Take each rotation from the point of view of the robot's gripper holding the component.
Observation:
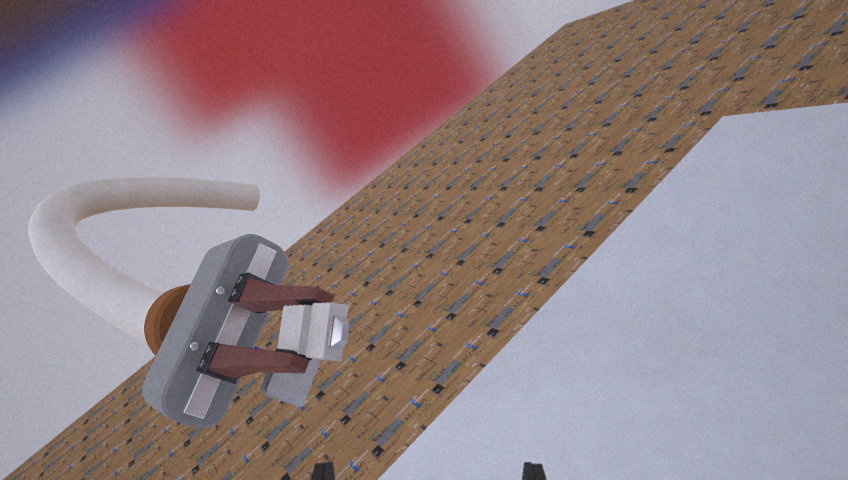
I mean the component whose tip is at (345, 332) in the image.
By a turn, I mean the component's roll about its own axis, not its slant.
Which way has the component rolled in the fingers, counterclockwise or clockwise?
Clockwise
